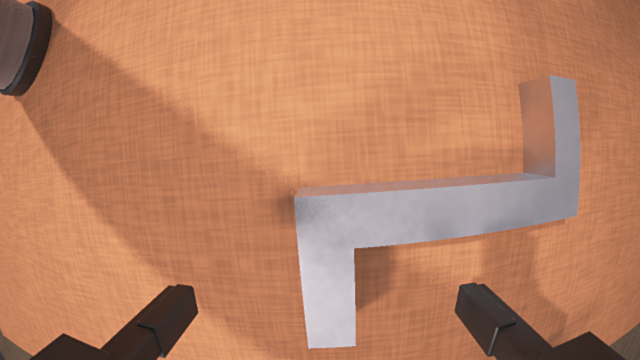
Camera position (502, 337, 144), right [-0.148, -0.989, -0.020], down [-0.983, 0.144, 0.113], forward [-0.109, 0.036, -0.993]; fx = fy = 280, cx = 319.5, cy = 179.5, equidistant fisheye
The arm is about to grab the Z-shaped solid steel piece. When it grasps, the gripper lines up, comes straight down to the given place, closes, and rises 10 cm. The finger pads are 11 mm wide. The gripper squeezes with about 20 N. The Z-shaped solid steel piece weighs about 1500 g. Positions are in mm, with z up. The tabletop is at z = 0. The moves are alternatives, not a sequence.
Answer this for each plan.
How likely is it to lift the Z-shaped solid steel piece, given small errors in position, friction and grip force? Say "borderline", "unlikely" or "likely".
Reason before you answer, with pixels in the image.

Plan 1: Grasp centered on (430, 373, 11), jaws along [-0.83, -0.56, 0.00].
Open fingertips: (208, 220) and (344, 348)
Their height above the table: 11 mm
Way in: clear.
The fingers overlap it by 19 mm from their tips.
They meet a corner or a slope.
That's too steep for friction to hold.
Answer: unlikely

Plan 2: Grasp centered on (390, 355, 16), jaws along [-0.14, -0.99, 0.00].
Open fingertips: (231, 345) and (414, 345)
Their height above the table: 16 mm
Way in: clear.
Between the pads: nothing. They close 8 mm to the side of it.
Answer: unlikely
